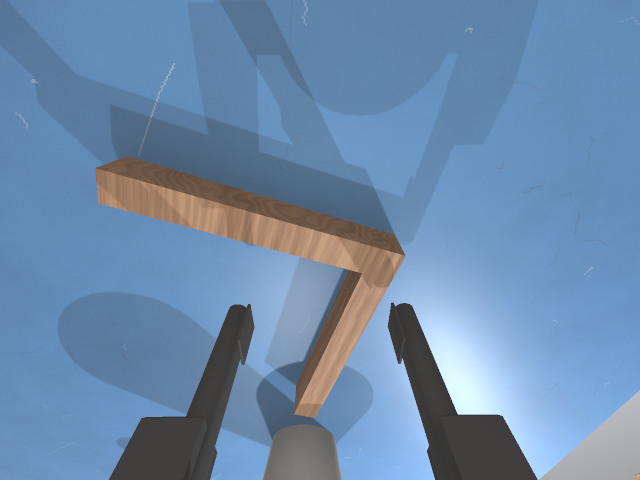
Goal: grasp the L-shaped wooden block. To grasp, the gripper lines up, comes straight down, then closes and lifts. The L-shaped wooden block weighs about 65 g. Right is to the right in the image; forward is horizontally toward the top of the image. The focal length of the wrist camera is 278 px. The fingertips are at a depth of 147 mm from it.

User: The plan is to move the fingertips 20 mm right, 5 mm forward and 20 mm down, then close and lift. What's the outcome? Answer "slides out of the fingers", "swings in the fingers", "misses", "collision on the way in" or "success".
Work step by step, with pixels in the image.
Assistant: Open fingertips: (292, 284) and (416, 283)
Their height above the table: 14 mm
Way in: clear.
The fingers overlap it by 9 mm from their tips.
Width at the pads: 22 mm
Once gripped, the pads press on it head-on.
Weight: about 65 g
Center of mass: (302, 289), 39 mm horizontally from the middle of where it's gripped
The pads can hold that.
Answer: success

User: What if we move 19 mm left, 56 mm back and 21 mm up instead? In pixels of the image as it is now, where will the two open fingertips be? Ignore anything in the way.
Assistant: (223, 417) and (352, 416)

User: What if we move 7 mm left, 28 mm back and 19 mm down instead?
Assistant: (253, 326) and (365, 325)

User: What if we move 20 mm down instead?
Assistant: (259, 290) and (380, 289)

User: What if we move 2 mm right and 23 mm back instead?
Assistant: (260, 345) and (387, 344)
